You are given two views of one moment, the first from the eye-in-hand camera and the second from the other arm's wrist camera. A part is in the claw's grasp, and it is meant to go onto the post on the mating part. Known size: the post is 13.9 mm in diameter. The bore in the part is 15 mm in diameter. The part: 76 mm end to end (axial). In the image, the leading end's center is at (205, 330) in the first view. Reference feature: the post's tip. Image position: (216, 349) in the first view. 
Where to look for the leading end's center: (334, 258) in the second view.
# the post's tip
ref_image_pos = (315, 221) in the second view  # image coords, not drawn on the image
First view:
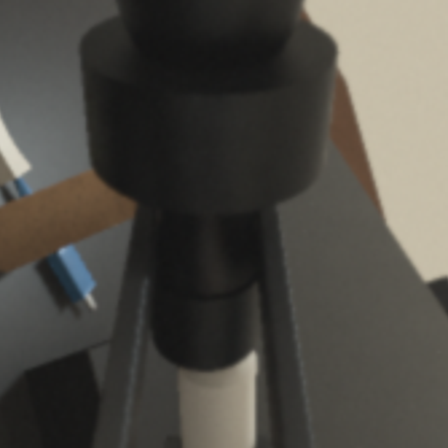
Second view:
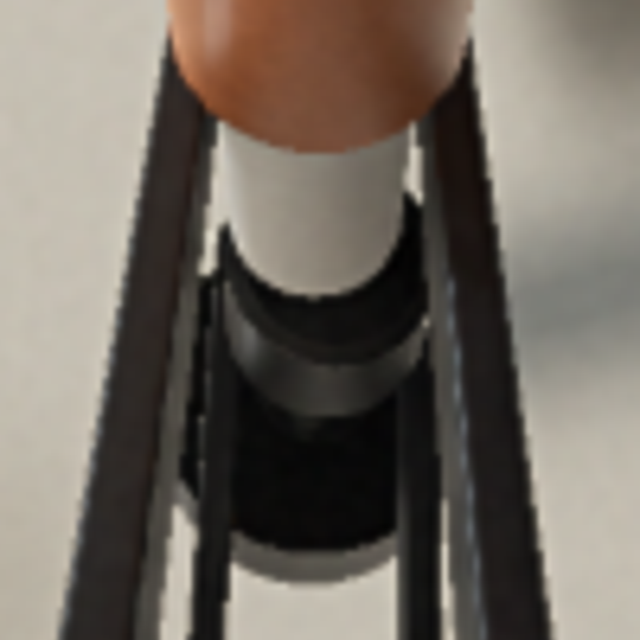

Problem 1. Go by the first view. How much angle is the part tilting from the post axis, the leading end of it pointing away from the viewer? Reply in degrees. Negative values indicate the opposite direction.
1

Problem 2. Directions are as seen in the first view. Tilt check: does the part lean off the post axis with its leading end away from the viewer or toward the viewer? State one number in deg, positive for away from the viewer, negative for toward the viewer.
1

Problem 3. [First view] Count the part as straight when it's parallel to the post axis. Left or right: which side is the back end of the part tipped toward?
Right

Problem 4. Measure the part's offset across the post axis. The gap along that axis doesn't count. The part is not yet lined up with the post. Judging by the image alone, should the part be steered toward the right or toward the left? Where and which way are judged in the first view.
Toward the right

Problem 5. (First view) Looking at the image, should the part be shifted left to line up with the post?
No
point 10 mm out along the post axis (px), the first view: (215, 305)
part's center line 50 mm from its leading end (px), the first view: (209, 51)
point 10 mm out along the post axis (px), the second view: (314, 263)
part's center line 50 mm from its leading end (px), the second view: (311, 422)
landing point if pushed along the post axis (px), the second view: (336, 235)
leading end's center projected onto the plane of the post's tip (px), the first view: (206, 354)
